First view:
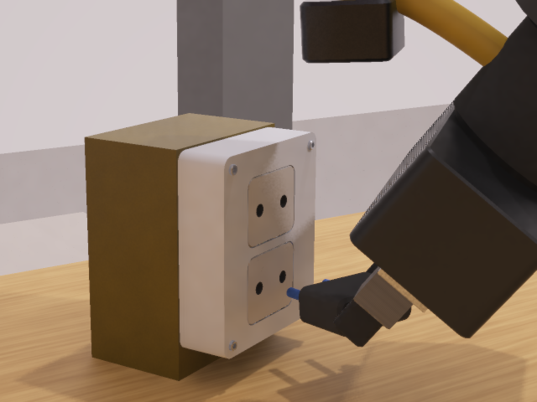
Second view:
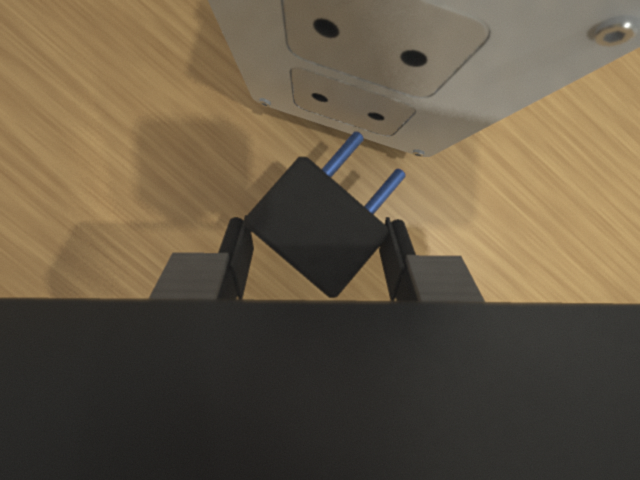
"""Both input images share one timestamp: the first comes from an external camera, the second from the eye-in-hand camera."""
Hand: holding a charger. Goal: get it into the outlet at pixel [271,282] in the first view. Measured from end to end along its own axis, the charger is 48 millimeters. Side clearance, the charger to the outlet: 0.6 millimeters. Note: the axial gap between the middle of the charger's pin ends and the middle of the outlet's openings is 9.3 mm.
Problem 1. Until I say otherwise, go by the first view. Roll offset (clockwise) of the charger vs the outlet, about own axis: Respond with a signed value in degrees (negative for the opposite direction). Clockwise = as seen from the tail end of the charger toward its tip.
0

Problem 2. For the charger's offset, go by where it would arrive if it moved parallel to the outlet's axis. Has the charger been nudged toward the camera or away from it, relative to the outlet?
Away from it

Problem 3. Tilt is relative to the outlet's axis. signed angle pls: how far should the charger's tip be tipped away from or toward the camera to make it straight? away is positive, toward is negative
-24°

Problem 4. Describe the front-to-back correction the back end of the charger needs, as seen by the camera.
Leaning away from the camera

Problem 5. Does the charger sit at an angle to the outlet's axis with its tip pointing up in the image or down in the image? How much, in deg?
Up, 4 degrees

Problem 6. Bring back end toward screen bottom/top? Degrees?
Toward screen top, 4°

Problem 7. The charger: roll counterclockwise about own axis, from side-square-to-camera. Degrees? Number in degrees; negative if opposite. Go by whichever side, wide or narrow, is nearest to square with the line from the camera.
26
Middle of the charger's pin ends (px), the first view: (307, 287)
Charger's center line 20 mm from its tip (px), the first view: (335, 296)
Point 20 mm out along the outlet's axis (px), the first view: (311, 290)
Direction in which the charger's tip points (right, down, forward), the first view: [-0.56, -0.13, 0.82]
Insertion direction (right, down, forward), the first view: [-0.85, -0.14, 0.51]
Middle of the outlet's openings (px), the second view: (348, 107)
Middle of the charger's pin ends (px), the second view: (380, 153)
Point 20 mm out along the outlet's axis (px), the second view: (329, 167)
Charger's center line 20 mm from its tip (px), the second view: (342, 197)
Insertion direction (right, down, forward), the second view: [0.30, -0.95, -0.05]
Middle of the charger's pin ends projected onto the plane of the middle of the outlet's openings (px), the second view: (389, 127)
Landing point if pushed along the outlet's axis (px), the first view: (289, 284)

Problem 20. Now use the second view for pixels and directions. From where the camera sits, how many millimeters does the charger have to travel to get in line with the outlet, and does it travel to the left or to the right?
14.8 mm, to the left

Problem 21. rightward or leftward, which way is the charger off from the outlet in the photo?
rightward
